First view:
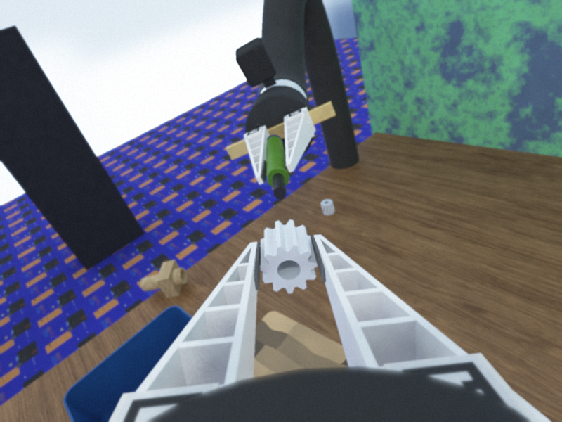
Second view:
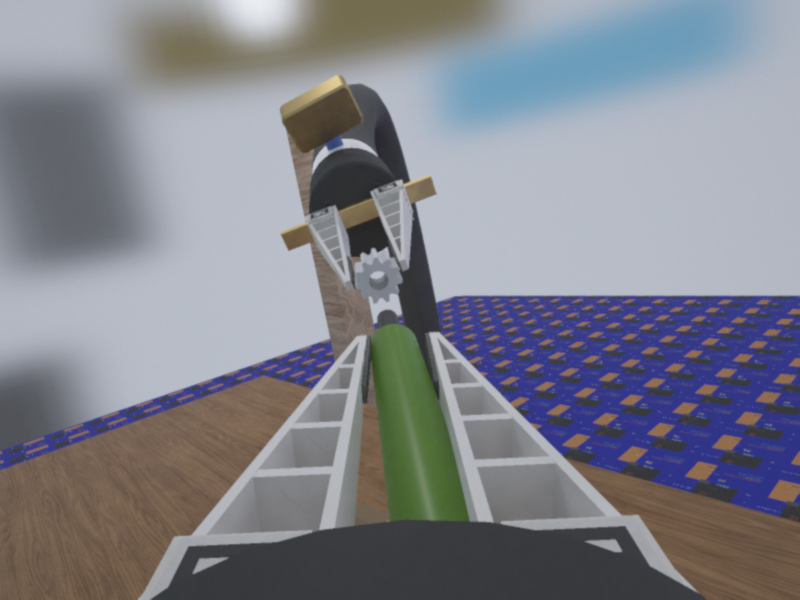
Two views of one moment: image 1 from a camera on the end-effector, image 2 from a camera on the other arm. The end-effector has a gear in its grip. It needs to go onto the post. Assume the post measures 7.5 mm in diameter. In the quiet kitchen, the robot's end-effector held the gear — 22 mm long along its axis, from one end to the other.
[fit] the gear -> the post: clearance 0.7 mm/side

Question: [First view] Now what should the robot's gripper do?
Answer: It's lined up and straight, so guide it straight on.
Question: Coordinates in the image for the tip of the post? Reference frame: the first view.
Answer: (279, 193)
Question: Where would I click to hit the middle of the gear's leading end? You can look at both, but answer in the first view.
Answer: (285, 242)
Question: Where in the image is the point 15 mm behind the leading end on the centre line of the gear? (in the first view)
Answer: (287, 260)
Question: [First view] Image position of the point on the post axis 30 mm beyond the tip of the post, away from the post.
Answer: (282, 214)
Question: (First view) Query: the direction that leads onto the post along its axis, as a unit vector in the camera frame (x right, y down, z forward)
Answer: [-0.04, -0.42, 0.90]
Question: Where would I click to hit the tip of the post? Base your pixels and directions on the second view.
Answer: (387, 319)
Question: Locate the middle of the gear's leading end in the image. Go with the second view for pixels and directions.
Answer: (378, 280)
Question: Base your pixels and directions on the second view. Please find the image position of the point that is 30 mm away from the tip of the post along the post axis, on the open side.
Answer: (382, 296)
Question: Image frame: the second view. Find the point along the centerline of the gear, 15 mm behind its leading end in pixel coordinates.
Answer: (376, 273)
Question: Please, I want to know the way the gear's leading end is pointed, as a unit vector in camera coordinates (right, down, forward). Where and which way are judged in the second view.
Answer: [0.09, 0.29, -0.95]
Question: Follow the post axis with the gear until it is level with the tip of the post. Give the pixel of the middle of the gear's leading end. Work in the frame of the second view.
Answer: (387, 320)
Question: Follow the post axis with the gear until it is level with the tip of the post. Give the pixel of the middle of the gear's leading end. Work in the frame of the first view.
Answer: (280, 193)
